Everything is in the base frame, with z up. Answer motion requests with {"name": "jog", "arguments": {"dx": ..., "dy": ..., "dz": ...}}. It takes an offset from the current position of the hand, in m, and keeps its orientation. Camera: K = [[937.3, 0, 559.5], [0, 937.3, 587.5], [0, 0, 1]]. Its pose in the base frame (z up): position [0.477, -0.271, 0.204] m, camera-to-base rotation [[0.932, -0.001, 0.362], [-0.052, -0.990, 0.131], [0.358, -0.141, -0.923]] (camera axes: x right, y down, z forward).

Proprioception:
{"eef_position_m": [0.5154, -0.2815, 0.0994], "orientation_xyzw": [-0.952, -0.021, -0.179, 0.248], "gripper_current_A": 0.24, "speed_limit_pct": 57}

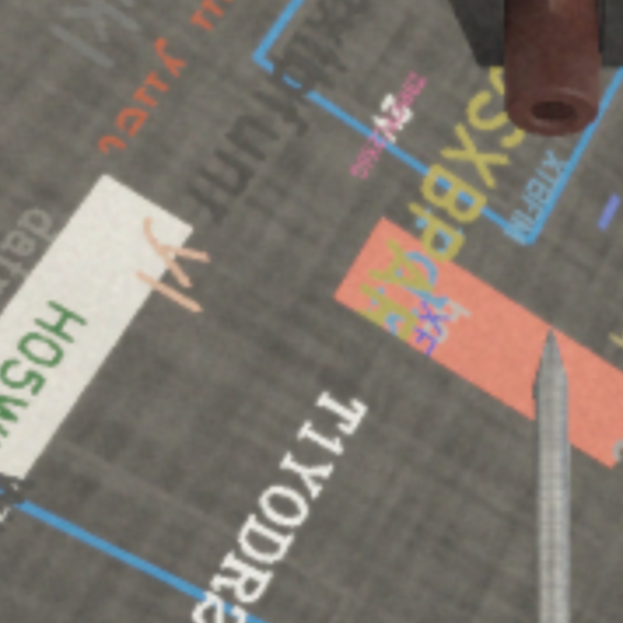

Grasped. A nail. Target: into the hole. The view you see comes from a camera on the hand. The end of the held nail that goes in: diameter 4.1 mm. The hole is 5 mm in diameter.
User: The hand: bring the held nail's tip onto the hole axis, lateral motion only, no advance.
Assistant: {"name": "jog", "arguments": {"dx": 0.0002, "dy": 0.0000, "dz": 0.0001}}
